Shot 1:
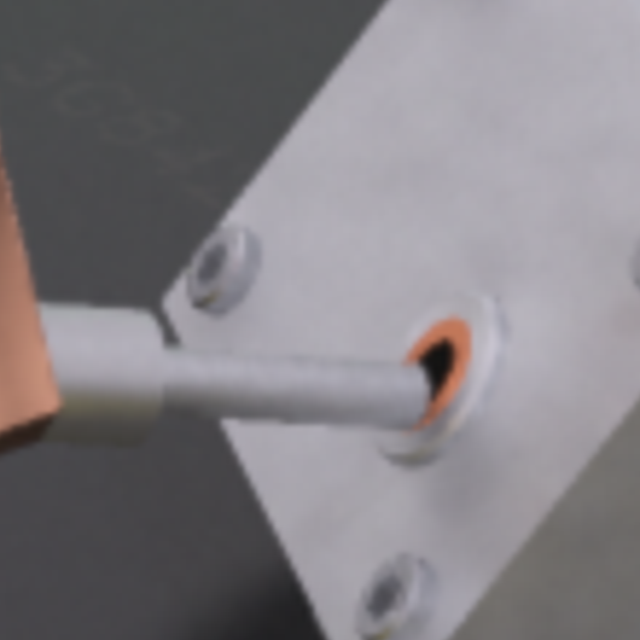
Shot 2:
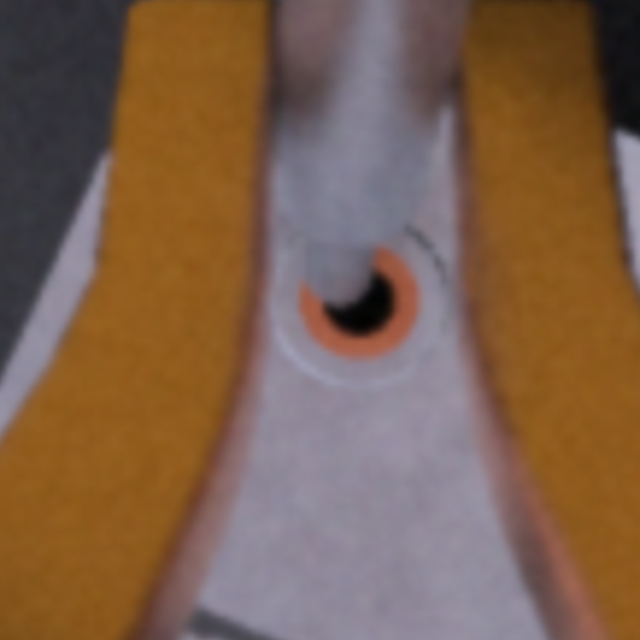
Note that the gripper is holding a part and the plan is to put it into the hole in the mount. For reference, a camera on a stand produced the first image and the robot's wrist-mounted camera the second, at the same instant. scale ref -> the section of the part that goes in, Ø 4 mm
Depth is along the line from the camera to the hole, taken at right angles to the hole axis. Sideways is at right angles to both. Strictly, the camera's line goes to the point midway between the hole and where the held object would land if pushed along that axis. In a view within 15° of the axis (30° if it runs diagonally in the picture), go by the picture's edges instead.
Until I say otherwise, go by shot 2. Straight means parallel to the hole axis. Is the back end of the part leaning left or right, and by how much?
Right, 3°

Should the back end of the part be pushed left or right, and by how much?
Left, 3°

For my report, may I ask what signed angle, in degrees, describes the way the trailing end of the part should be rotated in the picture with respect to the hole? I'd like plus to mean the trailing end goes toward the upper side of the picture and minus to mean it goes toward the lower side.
-22°

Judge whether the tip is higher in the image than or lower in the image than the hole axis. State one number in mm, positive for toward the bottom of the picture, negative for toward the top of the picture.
-2

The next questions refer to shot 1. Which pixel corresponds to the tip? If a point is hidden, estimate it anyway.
(420,397)

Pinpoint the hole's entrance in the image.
(430,375)

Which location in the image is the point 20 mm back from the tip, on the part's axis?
(105,376)

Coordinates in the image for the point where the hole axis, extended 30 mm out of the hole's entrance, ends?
(25,156)

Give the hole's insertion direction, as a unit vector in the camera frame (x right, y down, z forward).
[0.85, 0.38, 0.37]

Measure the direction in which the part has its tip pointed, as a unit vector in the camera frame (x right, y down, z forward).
[0.96, 0.03, 0.26]

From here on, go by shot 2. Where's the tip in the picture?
(337,276)

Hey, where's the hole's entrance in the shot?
(359,301)

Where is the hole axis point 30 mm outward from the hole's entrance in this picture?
(352,360)

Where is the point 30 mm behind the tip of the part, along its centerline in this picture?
(362,90)

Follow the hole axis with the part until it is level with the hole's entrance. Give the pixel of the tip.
(337,275)

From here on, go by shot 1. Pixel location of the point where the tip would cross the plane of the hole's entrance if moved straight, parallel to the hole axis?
(429,402)

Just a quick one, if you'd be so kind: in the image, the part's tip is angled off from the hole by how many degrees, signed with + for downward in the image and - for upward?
-22°

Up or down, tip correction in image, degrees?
Down 22°

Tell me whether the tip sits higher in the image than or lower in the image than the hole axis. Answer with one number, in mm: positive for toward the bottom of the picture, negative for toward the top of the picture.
+1
